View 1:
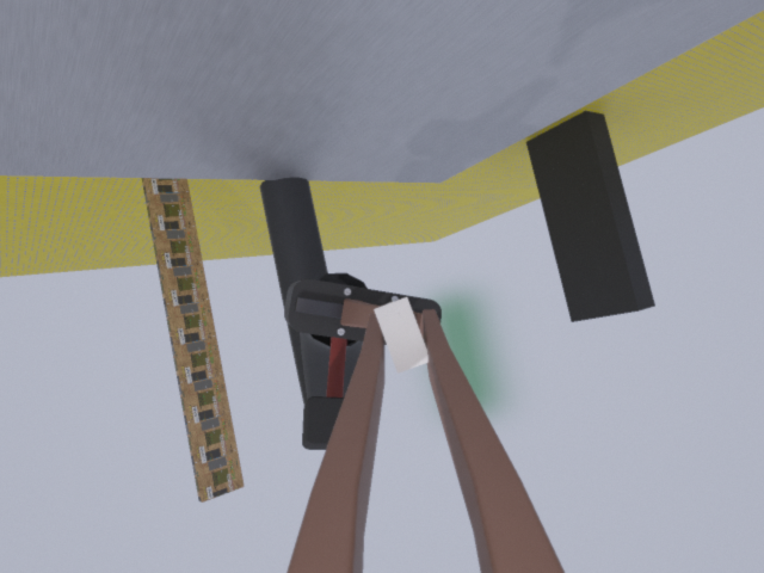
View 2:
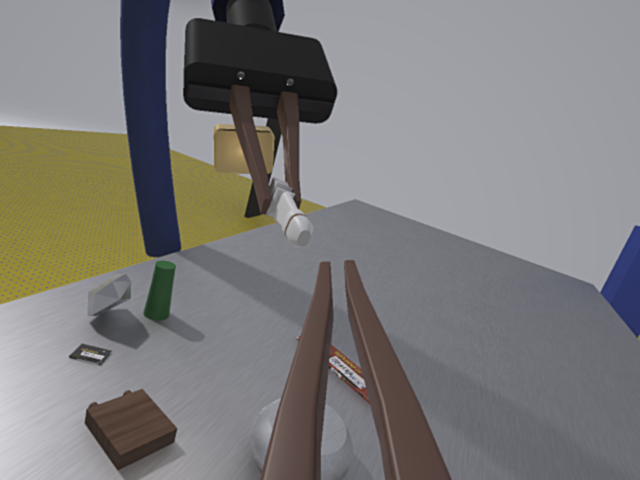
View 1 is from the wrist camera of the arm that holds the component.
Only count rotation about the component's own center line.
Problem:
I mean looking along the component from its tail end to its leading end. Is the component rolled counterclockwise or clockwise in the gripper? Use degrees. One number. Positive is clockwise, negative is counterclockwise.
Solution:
-17

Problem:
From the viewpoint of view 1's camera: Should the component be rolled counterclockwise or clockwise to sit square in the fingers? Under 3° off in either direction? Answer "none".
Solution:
clockwise

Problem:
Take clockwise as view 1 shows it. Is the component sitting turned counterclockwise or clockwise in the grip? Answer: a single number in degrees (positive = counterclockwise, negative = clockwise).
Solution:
17

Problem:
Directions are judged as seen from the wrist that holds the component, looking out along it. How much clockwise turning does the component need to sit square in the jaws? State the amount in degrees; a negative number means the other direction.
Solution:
17
